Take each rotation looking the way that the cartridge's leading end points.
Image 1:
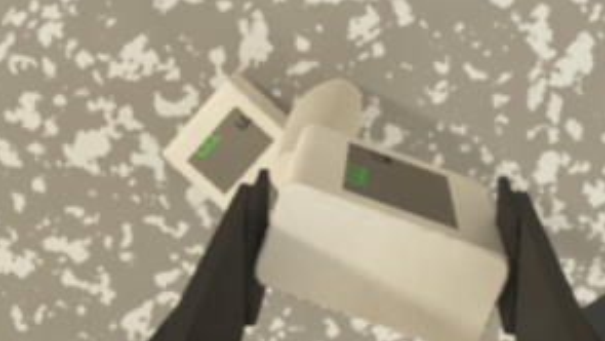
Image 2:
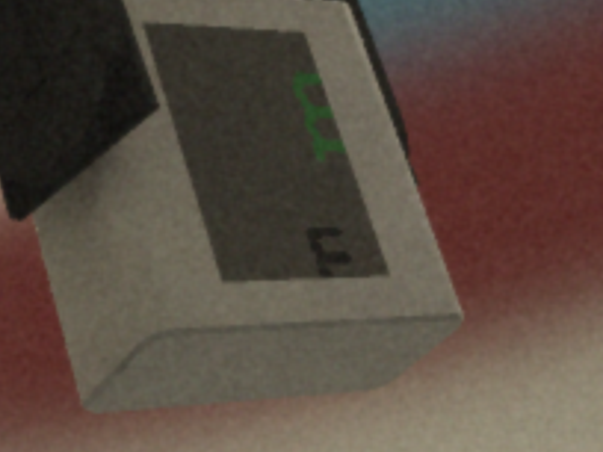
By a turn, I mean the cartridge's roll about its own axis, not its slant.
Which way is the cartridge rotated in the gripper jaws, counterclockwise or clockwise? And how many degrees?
clockwise, 19 degrees
